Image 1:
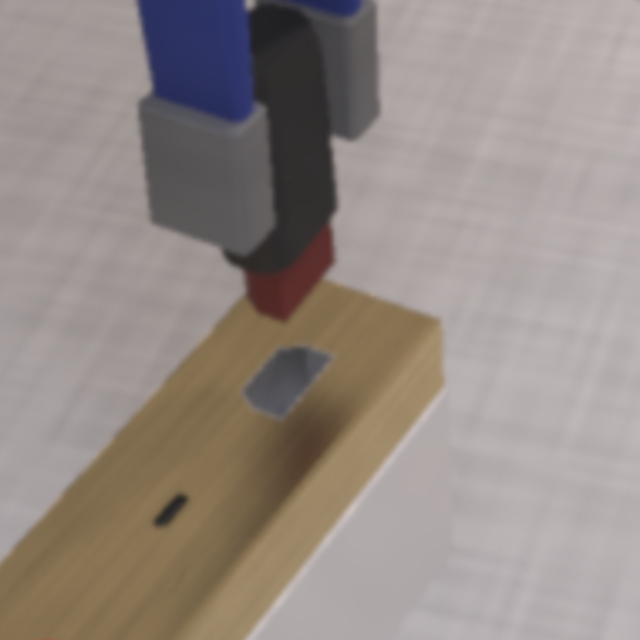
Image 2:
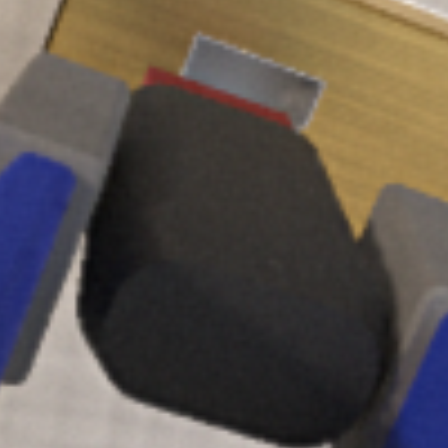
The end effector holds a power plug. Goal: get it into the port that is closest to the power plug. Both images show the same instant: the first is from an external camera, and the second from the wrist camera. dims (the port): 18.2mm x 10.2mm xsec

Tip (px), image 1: (287, 285)
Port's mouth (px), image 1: (284, 378)
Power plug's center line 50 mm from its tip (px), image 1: (259, 67)
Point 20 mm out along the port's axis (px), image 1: (276, 297)
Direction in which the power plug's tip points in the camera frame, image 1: [0.05, 0.73, 0.68]
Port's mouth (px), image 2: (247, 93)
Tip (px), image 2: (204, 125)
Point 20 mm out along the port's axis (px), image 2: (255, 138)
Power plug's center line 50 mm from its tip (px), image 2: (235, 322)
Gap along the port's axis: 18 mm
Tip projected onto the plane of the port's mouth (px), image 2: (202, 88)
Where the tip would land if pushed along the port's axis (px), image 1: (294, 356)
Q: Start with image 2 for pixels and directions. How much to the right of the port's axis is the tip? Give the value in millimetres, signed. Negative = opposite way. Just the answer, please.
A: -6
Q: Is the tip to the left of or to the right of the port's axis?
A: Left
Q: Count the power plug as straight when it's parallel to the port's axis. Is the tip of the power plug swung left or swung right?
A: It's swung left.
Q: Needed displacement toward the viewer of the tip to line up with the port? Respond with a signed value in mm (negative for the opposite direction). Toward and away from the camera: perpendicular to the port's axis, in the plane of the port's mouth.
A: -2
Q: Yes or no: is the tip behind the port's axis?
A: No
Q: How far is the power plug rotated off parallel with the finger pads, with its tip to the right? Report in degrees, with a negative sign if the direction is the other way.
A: -4
